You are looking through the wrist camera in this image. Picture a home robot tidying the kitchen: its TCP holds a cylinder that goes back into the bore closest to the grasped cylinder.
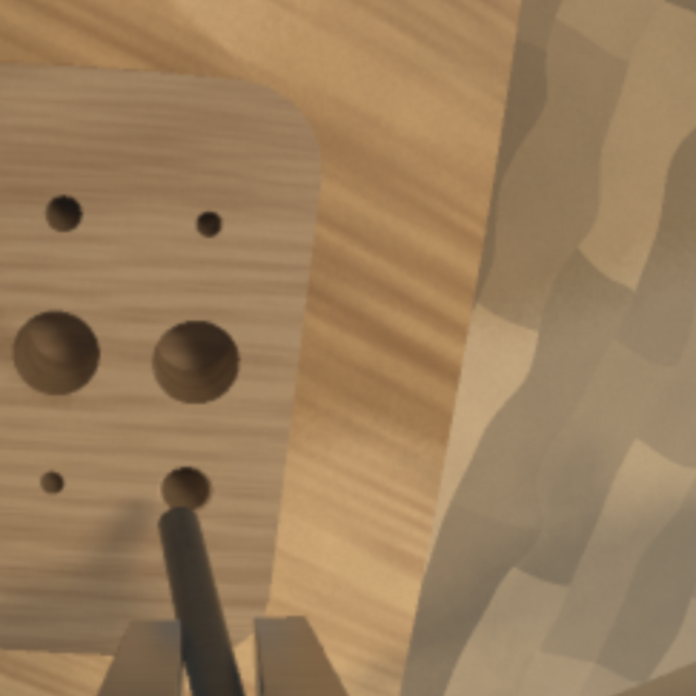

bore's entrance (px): [185, 490]
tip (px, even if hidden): [178, 522]
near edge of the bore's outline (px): [184, 468]
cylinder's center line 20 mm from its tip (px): [198, 610]
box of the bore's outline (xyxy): [160, 468, 209, 513]
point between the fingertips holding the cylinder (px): [218, 639]
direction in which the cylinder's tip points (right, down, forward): [-0.23, -0.48, 0.85]
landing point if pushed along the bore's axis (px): [177, 480]

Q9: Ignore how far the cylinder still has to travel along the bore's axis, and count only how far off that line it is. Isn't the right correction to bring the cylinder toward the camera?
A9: No

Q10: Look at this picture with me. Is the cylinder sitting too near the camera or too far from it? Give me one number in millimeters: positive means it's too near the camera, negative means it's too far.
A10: +1.7 mm

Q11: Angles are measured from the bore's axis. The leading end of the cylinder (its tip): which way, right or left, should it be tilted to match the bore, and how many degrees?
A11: Right, 5.7°

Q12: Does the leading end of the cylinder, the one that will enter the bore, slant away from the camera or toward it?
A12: toward

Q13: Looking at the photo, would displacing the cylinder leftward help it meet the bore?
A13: No

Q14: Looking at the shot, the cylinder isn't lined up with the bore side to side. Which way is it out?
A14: Left
